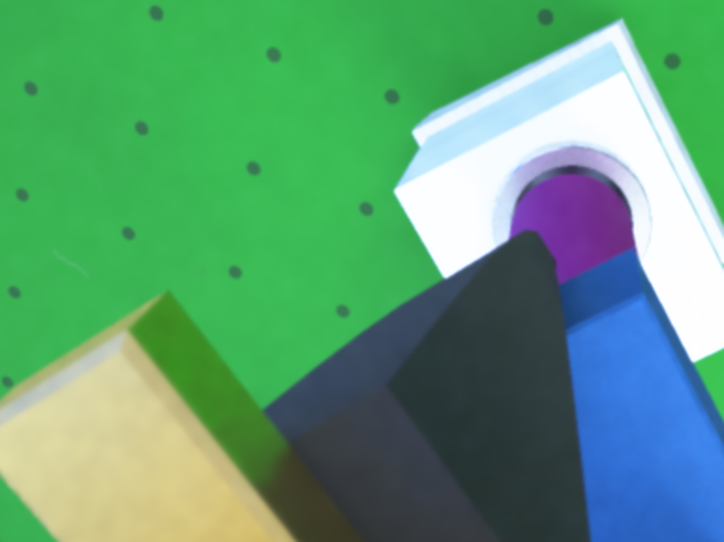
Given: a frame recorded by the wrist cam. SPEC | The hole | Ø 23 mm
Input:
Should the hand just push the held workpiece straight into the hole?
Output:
Yes. It's lined up and straight, so push it straight in.
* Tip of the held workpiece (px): (571, 234)
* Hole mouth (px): (572, 225)
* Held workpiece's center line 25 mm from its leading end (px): (572, 275)
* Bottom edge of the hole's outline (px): (572, 284)
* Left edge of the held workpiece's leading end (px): (510, 235)
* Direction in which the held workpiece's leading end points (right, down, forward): [-0.02, -0.32, 0.95]
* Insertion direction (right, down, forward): [-0.02, -0.32, 0.95]
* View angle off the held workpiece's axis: 15 degrees

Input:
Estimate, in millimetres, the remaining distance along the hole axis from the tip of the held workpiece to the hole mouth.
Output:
Hard to tell from nearly end-on: roughly 0 to 22 mm. A side view would settle it.
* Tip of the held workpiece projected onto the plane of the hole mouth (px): (571, 225)
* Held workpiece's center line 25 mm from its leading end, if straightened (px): (572, 276)
